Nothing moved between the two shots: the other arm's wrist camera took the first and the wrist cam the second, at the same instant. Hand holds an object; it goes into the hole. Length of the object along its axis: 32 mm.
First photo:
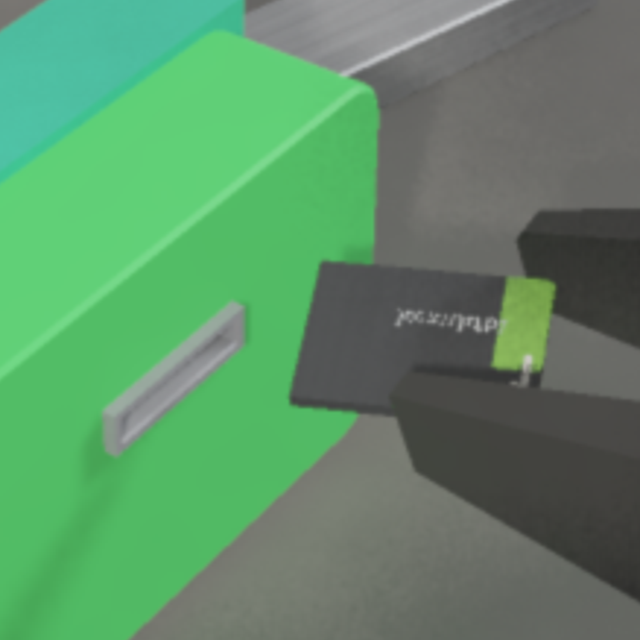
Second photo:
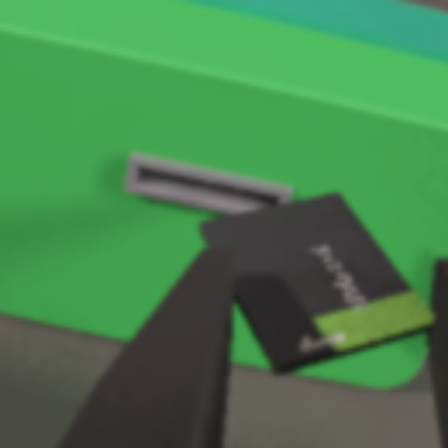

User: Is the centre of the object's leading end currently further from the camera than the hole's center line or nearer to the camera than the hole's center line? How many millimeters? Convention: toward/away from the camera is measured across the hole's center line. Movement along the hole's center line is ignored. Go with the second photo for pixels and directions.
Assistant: 7 mm nearer
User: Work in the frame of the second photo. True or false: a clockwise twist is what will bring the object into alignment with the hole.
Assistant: True
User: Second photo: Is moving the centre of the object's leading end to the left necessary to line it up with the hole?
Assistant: Yes
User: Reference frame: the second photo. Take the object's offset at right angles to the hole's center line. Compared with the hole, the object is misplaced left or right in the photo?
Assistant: Right
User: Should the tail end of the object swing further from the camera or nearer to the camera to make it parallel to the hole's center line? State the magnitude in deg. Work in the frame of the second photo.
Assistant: 1 degree nearer
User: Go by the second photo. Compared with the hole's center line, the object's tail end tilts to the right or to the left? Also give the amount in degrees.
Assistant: 24 degrees right
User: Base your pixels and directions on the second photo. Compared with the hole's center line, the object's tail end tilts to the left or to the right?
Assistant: Right
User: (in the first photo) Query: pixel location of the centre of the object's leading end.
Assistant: [304, 331]
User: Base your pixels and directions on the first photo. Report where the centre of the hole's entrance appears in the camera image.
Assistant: [181, 380]
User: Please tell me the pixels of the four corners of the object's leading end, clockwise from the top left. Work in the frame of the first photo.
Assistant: [320, 259], [320, 270], [288, 406], [287, 396]
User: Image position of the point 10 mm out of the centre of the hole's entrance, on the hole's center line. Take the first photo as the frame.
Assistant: [241, 408]
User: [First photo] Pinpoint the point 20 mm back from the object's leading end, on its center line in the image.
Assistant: [453, 345]
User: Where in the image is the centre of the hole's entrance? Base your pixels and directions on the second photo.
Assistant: [207, 192]
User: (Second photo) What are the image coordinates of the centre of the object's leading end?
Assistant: [269, 210]
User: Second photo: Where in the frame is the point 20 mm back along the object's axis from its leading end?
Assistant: [321, 291]
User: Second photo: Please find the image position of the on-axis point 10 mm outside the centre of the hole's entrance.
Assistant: [201, 225]
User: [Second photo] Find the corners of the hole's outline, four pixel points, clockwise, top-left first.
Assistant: [137, 168], [280, 199], [275, 215], [134, 184]
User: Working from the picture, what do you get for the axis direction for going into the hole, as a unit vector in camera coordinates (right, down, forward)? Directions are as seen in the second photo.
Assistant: [0.00, -0.54, 0.84]
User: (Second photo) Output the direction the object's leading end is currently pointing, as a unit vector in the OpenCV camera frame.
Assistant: [-0.41, -0.55, 0.73]
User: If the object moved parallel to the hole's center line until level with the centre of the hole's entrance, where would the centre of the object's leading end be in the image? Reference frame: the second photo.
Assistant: [272, 164]
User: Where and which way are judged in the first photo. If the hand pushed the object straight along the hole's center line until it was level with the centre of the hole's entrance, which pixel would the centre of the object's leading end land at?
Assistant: [223, 295]
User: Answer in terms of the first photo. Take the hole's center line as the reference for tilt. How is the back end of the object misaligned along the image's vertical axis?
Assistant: Tilted up
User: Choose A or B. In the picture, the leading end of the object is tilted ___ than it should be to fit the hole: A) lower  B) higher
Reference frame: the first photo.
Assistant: A
